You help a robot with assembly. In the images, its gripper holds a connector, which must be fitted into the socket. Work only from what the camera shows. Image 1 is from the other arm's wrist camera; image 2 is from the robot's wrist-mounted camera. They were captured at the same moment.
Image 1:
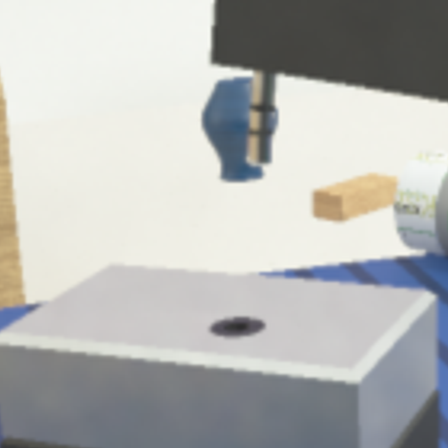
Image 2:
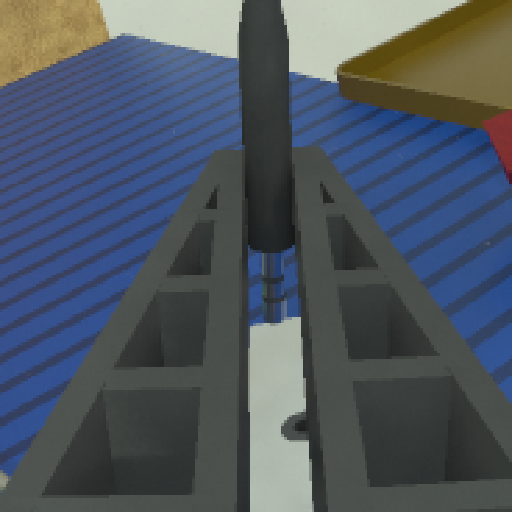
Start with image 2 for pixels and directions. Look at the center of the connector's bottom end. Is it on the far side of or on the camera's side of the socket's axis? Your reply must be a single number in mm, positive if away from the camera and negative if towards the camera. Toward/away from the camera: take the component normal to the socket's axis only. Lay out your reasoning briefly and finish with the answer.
Image 2: tip at (274, 320), socket at (304, 425)
Image 1: tip at (259, 165), socket at (237, 327)
Let g be the gap along the axis, d the offset away from image 2's camera, and s the offset to the right in image 2
s ≈ -0.2 mm
In image 2 it looks 17.1 mm out along the axis: 0.8 g + 0.6 d = 17.1
In image 1 it looks 4.3 mm across the axis (right is positive): -0.96 d + 0.29 s = 4.3
Solving: g = 24.8 mm, d = -4.5 mm
So: -4.5
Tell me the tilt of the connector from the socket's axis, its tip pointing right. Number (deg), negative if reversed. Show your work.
Tip at (274, 320)
50 mm back along its center line: (261, 11)
If it were straight, that would be at (192, 18)
The difference has a component of 69.1 px right
At about 7.26 px/mm, that's 69.1 / 7.26 = 9.5 mm
Its top leans asin(9.5 / 50) = 11° that way, so its tip points left
So: -11
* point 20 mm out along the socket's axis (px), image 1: (230, 196)
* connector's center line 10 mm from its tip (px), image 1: (263, 95)
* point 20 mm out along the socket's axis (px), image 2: (278, 330)
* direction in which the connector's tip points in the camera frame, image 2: [0.04, 0.91, 0.42]
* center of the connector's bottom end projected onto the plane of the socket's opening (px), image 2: (307, 441)
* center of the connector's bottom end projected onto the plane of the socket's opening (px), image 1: (266, 328)
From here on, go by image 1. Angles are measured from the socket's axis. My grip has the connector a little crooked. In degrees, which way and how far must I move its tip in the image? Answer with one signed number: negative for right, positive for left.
-5°
